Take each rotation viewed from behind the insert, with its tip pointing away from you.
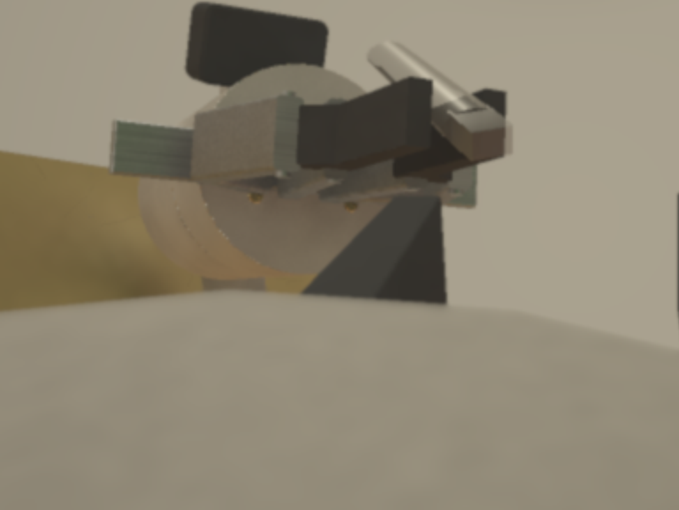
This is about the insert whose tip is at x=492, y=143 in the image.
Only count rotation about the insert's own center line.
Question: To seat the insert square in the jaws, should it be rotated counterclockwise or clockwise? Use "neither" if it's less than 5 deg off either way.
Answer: Counterclockwise

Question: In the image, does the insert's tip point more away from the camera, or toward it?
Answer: Toward

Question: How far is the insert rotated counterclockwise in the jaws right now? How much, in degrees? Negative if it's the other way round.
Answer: -16
